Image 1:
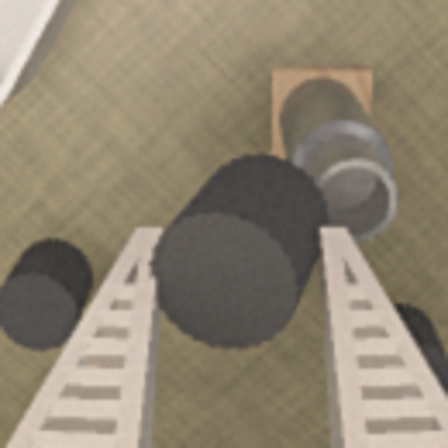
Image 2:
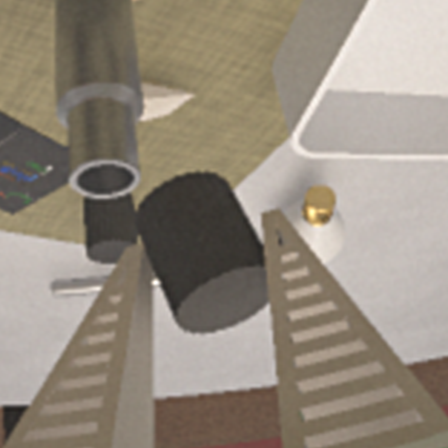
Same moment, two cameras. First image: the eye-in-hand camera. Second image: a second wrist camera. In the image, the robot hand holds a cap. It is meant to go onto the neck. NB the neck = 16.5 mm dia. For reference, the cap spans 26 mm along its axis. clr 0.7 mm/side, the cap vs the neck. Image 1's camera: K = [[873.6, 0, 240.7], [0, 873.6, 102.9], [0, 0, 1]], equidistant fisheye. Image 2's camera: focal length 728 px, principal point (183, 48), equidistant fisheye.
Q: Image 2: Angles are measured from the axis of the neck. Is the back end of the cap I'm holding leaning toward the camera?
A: Yes.

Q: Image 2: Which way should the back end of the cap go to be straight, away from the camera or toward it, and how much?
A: Away from the camera, 8.5 degrees.

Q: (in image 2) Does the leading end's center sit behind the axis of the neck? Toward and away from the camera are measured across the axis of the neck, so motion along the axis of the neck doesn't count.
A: no

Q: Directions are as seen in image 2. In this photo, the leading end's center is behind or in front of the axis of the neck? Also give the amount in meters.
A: 0.0033 m in front

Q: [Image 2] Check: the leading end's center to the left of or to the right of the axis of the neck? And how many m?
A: 0.0165 m right

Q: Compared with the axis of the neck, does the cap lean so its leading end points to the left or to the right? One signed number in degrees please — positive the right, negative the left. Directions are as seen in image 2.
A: -13.5

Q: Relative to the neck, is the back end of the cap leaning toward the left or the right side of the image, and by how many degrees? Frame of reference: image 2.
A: Toward the right side, 13.5 degrees

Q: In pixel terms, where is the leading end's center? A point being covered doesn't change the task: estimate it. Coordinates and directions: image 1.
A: (264, 215)

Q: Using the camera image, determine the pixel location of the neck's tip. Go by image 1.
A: (354, 202)

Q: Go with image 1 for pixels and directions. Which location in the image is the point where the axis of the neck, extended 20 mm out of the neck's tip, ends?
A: (369, 241)

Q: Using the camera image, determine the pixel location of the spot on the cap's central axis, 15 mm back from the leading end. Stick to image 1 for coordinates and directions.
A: (241, 252)

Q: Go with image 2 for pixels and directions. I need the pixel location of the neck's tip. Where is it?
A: (105, 180)

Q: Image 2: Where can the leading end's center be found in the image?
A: (183, 207)

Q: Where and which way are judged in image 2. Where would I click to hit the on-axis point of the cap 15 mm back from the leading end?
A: (209, 260)

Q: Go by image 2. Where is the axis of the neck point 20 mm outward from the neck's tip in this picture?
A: (111, 258)

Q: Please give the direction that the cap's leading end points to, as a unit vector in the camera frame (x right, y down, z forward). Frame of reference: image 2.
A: [-0.35, -0.59, 0.73]

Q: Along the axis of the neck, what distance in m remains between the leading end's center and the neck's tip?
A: 0.0112 m

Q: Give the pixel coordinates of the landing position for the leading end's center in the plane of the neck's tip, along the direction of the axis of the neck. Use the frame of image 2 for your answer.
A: (177, 164)

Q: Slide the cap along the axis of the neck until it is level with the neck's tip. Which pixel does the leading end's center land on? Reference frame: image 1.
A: (262, 195)

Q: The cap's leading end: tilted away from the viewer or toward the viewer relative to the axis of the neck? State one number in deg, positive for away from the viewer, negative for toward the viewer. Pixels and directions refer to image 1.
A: -0.5

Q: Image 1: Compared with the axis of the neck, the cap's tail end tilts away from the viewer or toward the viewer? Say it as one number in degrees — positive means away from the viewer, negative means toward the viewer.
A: +0.5
